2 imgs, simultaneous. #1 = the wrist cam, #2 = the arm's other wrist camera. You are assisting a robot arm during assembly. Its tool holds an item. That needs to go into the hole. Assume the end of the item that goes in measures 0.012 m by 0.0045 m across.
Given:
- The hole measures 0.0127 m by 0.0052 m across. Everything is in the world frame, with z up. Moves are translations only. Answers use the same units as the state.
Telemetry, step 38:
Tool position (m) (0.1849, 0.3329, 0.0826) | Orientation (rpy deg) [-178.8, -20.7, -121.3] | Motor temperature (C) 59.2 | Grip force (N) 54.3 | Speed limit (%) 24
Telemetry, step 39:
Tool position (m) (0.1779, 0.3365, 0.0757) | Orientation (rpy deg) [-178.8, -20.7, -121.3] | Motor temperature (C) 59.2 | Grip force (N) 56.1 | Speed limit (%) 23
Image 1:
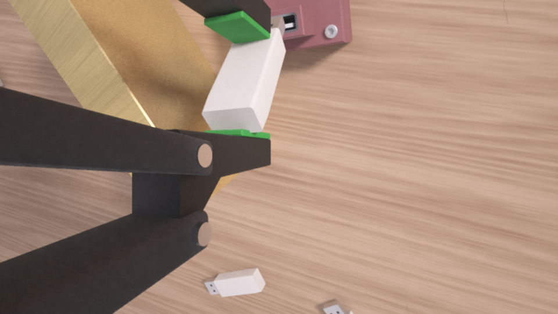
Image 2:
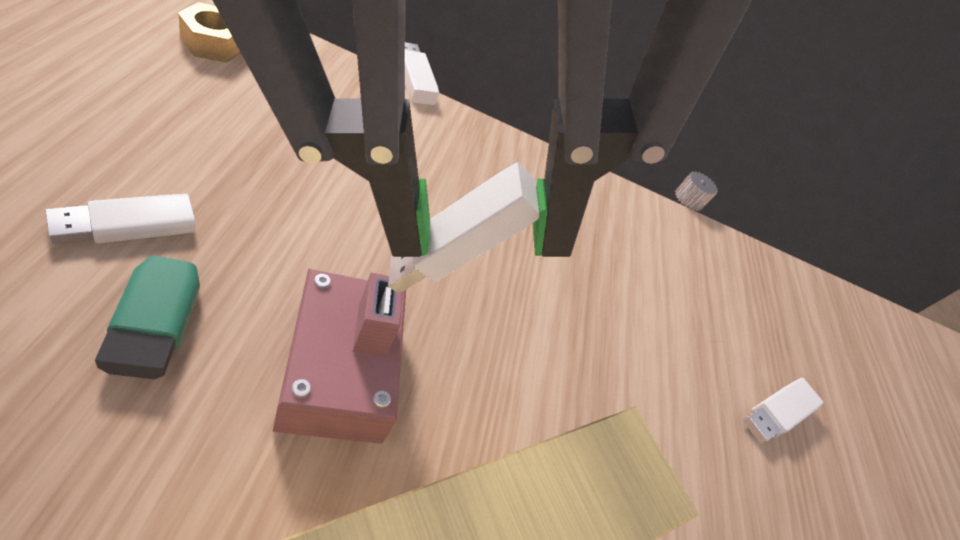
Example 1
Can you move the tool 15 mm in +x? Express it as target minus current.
(0.0150, 0.0000, 0.0000)
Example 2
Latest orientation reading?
[-178.8, -20.7, -121.3]
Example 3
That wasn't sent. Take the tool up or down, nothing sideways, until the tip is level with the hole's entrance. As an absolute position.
(0.1779, 0.3365, 0.0636)
